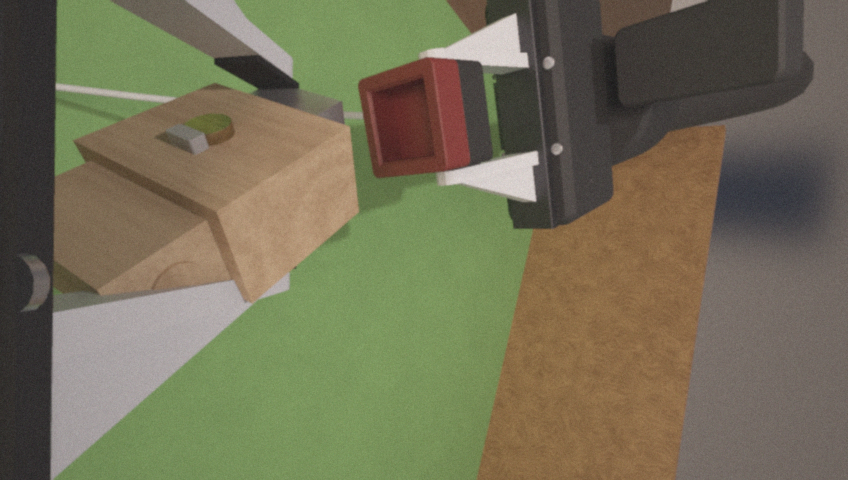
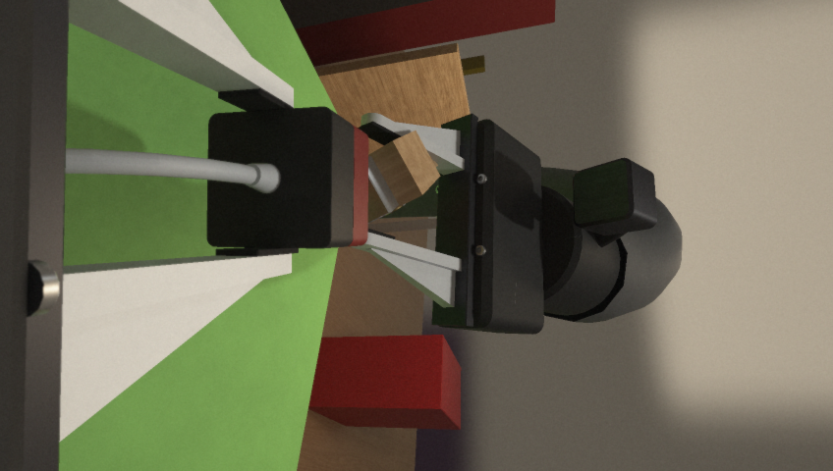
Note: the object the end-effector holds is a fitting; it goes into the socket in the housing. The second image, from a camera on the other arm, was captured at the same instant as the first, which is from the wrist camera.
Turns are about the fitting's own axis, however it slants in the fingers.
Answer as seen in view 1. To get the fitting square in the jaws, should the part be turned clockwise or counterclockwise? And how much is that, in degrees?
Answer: Counterclockwise, 24°

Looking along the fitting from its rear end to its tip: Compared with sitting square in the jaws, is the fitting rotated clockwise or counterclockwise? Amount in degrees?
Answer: Clockwise, 24°

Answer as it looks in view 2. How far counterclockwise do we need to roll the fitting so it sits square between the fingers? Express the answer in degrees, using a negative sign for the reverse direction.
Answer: -24

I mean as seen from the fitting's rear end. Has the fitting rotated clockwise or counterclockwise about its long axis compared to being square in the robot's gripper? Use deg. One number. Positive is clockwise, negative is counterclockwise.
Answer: +24

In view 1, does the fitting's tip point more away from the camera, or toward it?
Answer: Away
